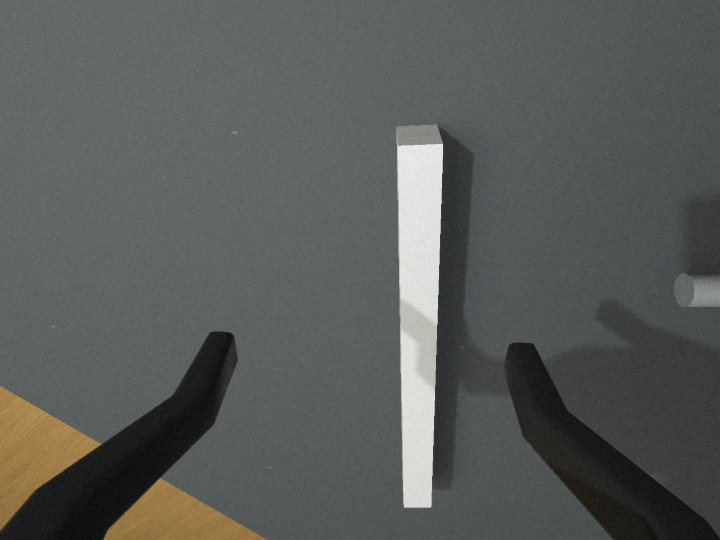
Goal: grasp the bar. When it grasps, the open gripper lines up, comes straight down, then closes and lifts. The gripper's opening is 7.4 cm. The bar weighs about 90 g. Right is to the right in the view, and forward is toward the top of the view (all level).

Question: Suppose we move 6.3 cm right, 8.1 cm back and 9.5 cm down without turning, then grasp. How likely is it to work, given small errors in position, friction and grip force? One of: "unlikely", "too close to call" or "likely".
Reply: unlikely

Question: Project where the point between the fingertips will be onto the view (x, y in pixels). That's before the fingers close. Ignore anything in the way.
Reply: (492, 351)
